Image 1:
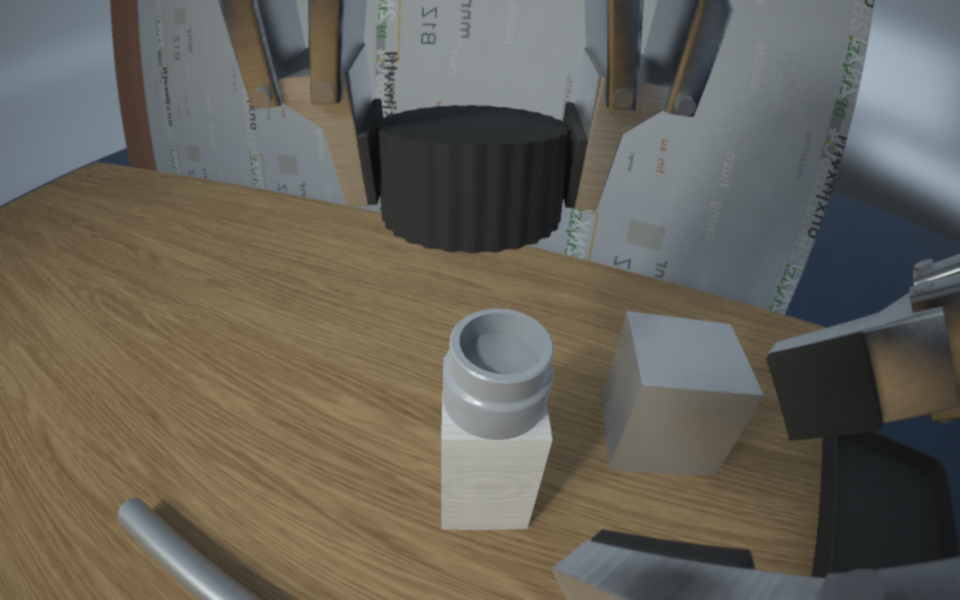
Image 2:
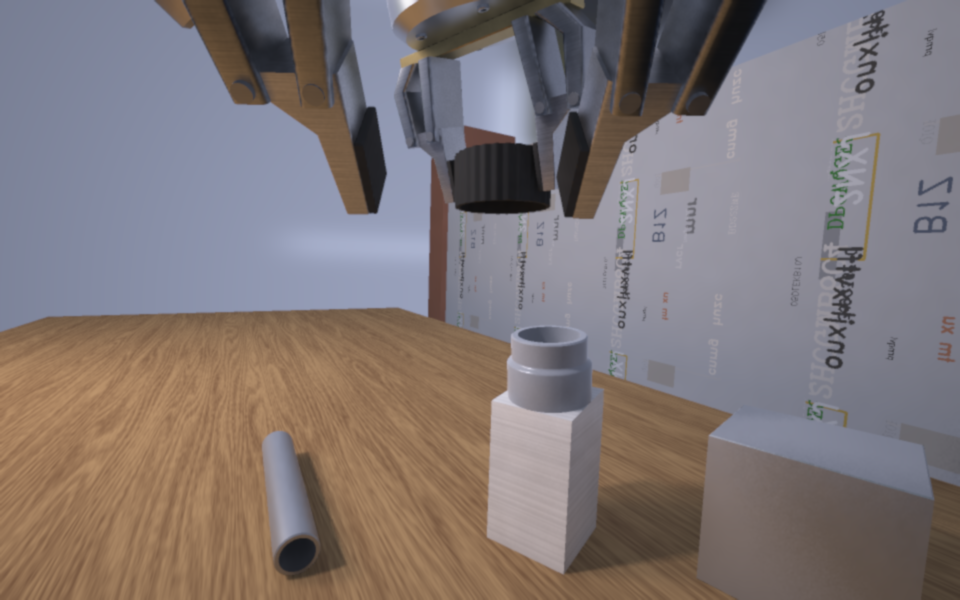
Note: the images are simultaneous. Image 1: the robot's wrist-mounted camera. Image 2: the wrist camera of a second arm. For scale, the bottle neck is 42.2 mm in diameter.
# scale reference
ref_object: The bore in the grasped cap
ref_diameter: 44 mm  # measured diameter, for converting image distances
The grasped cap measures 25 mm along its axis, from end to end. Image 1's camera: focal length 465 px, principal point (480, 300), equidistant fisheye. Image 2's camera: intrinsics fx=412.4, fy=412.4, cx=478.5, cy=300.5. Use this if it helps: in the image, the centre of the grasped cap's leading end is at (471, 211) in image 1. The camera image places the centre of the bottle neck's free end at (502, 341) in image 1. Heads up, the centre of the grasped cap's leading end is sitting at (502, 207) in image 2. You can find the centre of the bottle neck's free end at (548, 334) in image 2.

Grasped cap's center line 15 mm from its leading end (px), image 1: (472, 159)
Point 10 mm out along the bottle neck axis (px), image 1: (504, 323)
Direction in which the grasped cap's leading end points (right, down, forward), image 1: [-0.02, 0.83, 0.56]
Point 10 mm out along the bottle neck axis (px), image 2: (548, 316)
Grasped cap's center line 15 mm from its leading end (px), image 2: (502, 177)
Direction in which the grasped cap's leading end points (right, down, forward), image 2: [0.00, 1.00, 0.07]
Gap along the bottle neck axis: 69.4 mm
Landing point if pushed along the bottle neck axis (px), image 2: (505, 339)
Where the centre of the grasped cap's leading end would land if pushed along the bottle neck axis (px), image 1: (461, 378)
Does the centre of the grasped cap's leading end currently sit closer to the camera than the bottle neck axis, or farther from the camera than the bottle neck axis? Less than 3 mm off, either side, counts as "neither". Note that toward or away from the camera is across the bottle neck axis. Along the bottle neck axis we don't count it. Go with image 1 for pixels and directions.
Closer
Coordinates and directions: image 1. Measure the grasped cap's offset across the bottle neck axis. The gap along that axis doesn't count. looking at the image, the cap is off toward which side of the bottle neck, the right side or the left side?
the left side
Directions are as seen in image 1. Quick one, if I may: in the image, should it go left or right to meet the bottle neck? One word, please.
right
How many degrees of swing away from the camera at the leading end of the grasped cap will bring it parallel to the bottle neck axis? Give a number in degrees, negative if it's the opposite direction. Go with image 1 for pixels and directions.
+6
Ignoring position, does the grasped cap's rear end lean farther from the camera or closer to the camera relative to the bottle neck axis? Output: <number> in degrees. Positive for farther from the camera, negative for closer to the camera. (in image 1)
+6
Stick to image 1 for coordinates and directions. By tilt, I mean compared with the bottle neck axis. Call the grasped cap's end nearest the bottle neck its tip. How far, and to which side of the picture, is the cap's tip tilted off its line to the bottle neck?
3° to the right
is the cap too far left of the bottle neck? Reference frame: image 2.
yes
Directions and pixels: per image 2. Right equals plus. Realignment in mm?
23.9 mm
